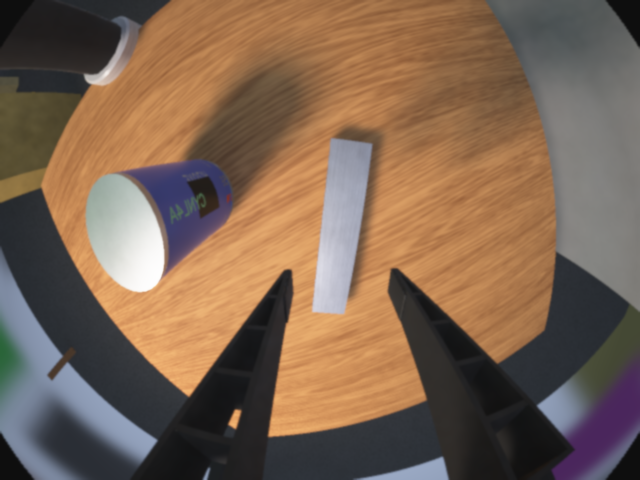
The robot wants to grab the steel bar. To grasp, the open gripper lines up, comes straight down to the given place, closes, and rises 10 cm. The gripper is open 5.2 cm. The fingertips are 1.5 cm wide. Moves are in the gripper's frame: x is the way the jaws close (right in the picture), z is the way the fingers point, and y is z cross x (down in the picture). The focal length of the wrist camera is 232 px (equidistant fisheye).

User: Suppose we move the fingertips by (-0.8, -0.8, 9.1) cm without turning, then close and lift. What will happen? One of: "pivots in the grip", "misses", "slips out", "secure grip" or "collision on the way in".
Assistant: collision on the way in
